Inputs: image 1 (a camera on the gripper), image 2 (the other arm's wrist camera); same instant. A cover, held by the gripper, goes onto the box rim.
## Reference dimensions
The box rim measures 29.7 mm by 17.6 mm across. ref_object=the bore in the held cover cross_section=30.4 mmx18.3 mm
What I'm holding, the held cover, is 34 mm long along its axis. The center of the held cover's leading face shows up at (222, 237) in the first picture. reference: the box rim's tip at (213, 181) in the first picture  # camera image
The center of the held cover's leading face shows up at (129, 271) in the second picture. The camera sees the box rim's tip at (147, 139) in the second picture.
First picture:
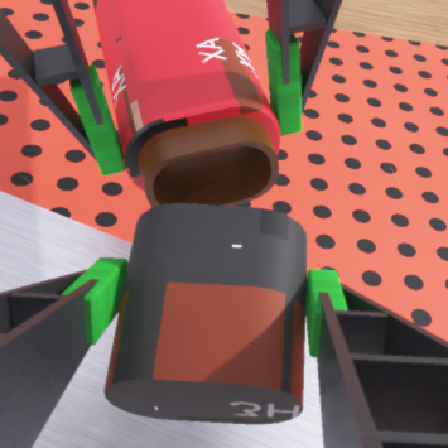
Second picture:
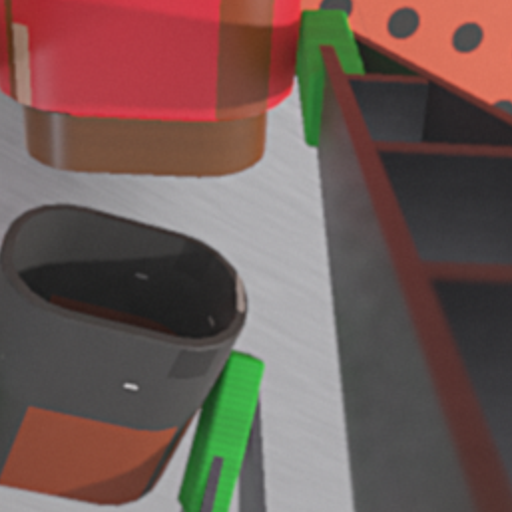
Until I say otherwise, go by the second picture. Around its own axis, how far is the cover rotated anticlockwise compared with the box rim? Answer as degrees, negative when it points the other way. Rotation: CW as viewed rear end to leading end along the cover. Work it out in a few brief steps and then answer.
Across its leading end, its midline runs from (3, 238) to (248, 302)
Matched to the box rim, that would run from (4, 233) to (248, 308)
So it's rolled about 4° clockwise
Answer: -4

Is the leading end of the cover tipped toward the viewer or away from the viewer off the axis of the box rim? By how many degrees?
toward, 8°

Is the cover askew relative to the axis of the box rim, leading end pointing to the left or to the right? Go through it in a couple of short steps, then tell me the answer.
Leading end at (129, 271)
30 mm back along its center line: (67, 414)
If it were straight, that would be at (130, 441)
The difference has a component of 64.2 px to the left
At about 6.99 px/mm, that's 64.2 / 6.99 = 9.2 mm
Its rear end leans asin(9.2 / 30) = 18° that way, so its leading end points to the right
Answer: right

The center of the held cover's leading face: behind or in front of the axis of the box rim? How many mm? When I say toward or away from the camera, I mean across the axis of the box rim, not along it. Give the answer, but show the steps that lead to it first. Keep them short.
The second picture: leading end at (129, 271), box rim at (147, 139)
The first picture: leading end at (222, 237), box rim at (213, 181)
Let g be the gap along the axis, d the offset away from the second picture's camera, and s the offset to the right in the second picture
s ≈ -2.2 mm
In the second picture it looks 17.3 mm out along the axis: 0.88 g - 0.48 d - 0.01 s = 17.3
In the first picture it looks 10.9 mm out along the axis: 0.69 g + 0.71 d + 0.15 s = 10.9
Solving: g = 18.5 mm, d = -2.1 mm
Answer: in front, 2.1 mm
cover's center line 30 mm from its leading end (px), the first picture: (206, 381)
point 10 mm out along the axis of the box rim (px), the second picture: (146, 207)
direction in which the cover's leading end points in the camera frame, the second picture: [0.37, -0.79, -0.48]
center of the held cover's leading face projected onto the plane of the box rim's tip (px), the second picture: (129, 148)
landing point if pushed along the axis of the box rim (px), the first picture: (203, 174)

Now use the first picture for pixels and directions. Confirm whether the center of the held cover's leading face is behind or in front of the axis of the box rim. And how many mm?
in front, 2.6 mm

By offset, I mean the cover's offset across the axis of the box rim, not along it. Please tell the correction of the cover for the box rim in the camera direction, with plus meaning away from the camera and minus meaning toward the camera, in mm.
+2.6 mm
